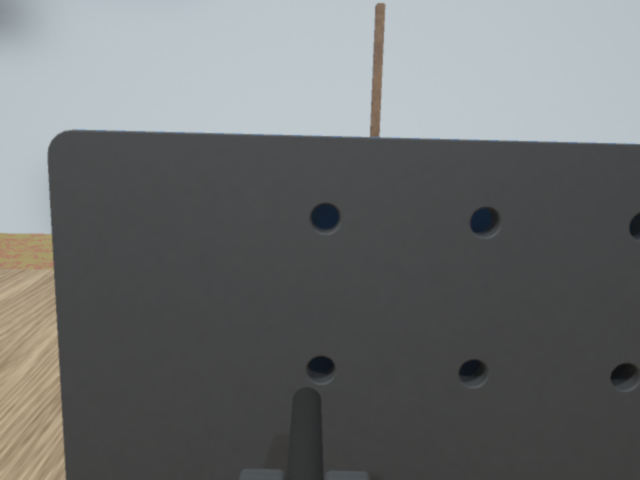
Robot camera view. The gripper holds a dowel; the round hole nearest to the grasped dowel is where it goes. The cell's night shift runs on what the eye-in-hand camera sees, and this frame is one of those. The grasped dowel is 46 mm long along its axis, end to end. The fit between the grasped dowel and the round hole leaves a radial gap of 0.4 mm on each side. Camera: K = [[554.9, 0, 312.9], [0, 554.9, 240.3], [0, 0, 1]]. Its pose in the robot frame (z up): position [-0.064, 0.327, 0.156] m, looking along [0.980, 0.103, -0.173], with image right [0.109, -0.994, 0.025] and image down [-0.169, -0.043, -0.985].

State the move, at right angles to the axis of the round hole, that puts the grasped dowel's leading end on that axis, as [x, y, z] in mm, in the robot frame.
[0.4, -3.7, -0.4]

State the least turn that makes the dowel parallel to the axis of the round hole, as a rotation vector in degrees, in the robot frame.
[0, 0, 0]

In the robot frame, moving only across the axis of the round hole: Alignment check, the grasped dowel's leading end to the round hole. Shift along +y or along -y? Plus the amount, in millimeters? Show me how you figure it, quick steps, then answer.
Move right ≈ 3.7 mm, along [0.11, -0.99, 0.03]
Move farther from the camera ≈ 0.5 mm, along [0.00, -0.03, -1.00]
y: 3.7 × -0.99 + 0.5 × -0.03 = -3.7 mm
Final answer: -y, 3.7 mm

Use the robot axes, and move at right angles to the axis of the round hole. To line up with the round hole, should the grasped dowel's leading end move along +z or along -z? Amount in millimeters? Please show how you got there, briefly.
Move right ≈ 3.7 mm, along [0.11, -0.99, 0.03]
Move farther from the camera ≈ 0.5 mm, along [0.00, -0.03, -1.00]
z: 3.7 × 0.03 + 0.5 × -1.0 = -0.4 mm
Final answer: -z, 0.4 mm

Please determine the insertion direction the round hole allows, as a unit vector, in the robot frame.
[0.99, 0.11, 0.00]

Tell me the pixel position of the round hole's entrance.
(321, 370)

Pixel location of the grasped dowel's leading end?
(306, 400)

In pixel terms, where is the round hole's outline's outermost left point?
(307, 370)

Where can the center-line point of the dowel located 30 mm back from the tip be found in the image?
(305, 474)

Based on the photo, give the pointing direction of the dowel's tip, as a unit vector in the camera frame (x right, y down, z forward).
[0.00, -0.17, 0.98]

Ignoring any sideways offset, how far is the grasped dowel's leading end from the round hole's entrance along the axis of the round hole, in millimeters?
19.1 mm

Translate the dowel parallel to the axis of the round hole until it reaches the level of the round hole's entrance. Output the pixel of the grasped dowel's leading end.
(307, 368)

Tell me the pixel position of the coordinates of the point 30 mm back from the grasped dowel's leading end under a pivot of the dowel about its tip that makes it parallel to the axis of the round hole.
(305, 474)
